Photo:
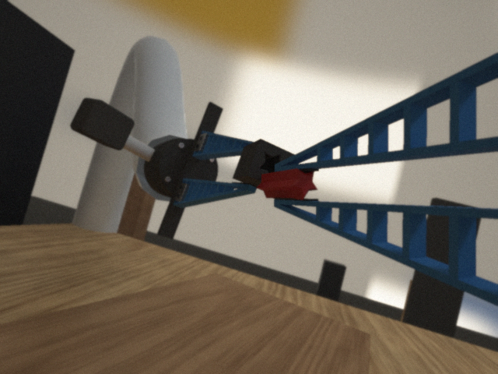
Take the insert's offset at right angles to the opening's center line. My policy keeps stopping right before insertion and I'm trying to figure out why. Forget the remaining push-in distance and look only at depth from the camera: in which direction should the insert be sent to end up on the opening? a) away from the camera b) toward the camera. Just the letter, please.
a

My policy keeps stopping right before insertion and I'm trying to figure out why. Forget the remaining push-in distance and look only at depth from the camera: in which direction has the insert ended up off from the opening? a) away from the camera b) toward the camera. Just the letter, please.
b

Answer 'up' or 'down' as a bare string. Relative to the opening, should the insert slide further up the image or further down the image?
up
